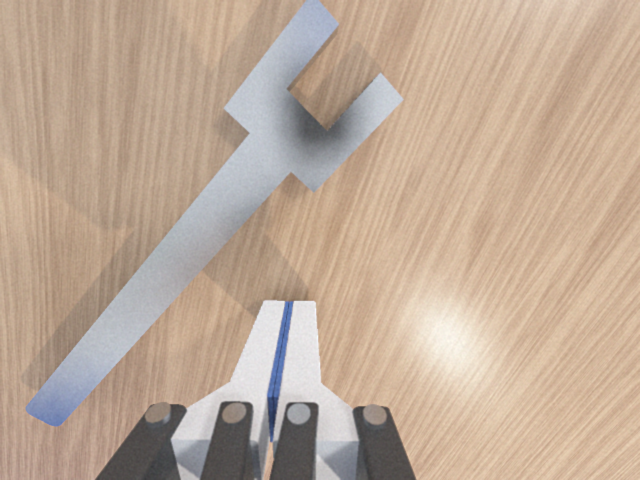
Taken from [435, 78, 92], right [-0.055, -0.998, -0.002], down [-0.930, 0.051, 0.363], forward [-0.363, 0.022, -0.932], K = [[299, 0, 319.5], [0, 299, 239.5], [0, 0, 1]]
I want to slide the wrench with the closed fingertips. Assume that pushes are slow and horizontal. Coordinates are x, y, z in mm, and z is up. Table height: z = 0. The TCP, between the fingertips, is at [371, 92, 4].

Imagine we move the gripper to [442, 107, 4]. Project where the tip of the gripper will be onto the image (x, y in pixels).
[209, 103]

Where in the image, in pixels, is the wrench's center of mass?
[181, 257]

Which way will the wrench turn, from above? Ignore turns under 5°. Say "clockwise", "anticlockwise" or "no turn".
anticlockwise
